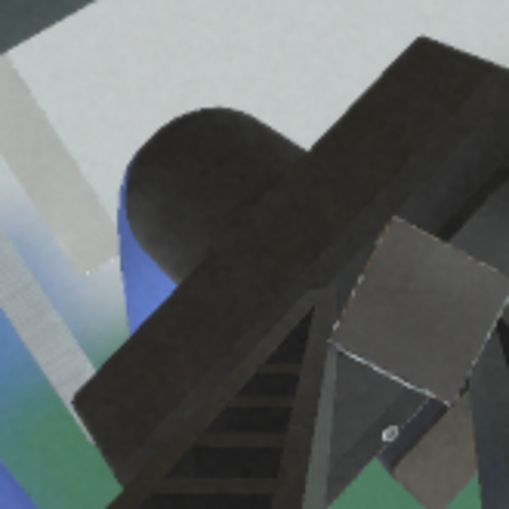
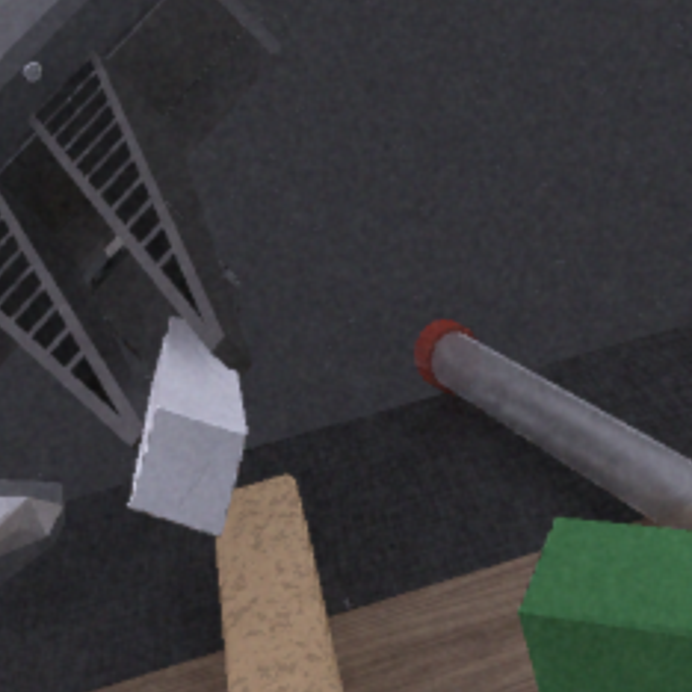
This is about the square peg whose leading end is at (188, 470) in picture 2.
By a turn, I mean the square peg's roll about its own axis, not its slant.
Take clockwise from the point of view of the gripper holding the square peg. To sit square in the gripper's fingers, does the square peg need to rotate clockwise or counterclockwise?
counterclockwise
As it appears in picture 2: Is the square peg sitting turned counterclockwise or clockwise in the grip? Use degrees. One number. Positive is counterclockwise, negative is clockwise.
+27
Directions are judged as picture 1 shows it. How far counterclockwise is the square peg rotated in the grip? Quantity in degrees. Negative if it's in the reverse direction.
-27
